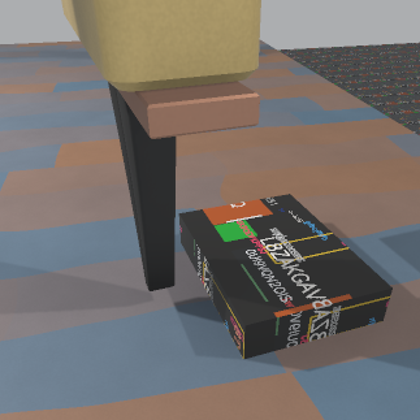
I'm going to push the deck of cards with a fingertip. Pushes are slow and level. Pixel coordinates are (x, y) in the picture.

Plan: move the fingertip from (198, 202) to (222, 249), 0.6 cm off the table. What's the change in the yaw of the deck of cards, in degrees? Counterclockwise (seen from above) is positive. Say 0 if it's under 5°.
10
